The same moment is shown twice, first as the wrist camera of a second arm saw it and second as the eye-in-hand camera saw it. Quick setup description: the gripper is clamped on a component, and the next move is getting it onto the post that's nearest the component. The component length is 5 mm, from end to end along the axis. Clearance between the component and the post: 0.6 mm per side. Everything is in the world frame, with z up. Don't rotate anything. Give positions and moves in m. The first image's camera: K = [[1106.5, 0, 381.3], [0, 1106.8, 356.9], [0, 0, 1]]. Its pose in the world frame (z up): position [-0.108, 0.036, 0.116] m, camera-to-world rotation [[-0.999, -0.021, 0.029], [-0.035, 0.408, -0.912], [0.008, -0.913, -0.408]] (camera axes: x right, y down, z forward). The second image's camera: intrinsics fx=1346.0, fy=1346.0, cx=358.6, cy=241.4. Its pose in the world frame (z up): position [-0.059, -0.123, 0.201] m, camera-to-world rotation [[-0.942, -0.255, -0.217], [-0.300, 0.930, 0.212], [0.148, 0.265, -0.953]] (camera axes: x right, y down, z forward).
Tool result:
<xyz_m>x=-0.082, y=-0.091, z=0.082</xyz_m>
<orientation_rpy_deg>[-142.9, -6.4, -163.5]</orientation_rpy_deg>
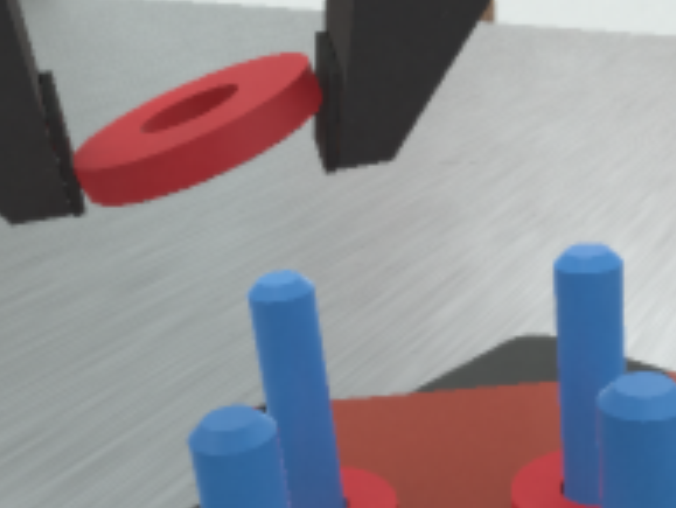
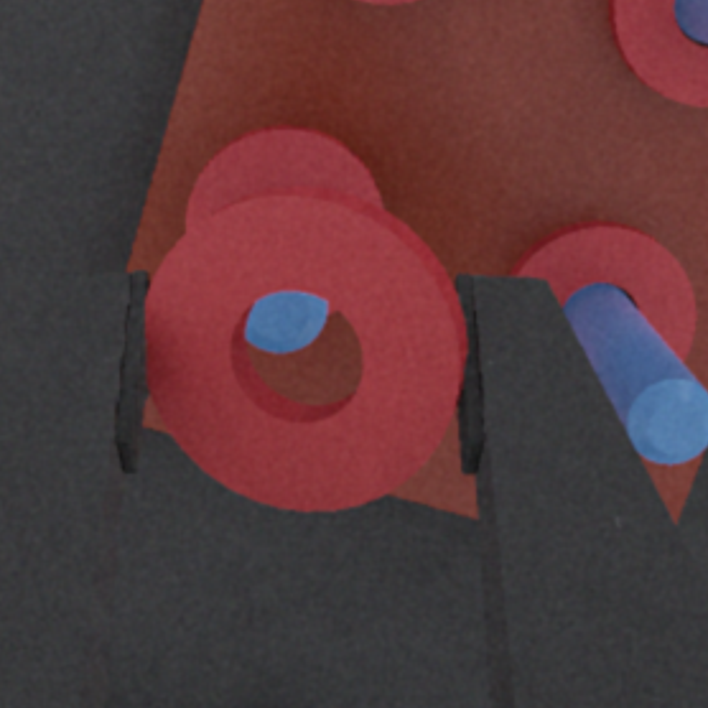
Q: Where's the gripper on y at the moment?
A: -0.091

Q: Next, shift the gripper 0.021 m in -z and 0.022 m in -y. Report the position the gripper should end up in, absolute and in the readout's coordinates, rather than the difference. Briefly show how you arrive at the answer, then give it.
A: Now at x=-0.082, y=-0.091, z=0.082
Move by x=0.000, y=-0.022, z=-0.021
x: -0.082 + 0.000 = -0.082
y: -0.091 - 0.022 = -0.113
z: 0.082 - 0.021 = 0.061
=> x=-0.082, y=-0.113, z=0.061

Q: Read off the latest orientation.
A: [-142.9, -6.4, -163.5]
